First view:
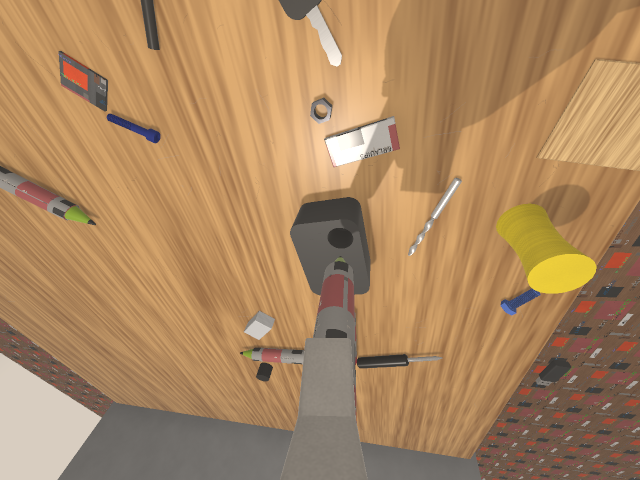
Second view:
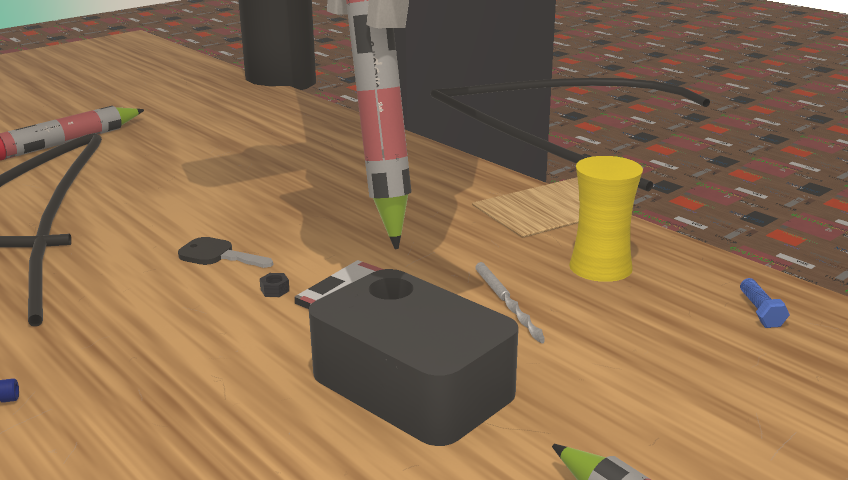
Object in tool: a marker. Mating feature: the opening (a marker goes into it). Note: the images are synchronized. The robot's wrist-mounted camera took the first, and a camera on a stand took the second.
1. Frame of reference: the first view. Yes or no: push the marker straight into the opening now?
No. Tilt the marker's tail end 15 deg farther from the camera, pivoting on its leading end. Shift the marker 2.5 mm left and 1.2 mm closer to the camera. Then slide it straight in.
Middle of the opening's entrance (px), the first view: (340, 238)
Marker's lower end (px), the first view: (340, 257)
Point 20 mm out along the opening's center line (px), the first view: (337, 256)
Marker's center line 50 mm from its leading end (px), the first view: (337, 300)
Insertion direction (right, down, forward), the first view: [0.17, -0.61, 0.78]
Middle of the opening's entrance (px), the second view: (391, 288)
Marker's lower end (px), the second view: (396, 248)
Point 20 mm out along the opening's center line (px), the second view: (389, 246)
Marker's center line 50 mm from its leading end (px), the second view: (383, 130)
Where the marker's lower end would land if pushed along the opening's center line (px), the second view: (397, 288)
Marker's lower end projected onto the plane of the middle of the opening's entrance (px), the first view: (343, 240)
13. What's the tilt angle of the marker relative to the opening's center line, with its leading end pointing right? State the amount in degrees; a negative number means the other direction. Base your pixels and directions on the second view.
5
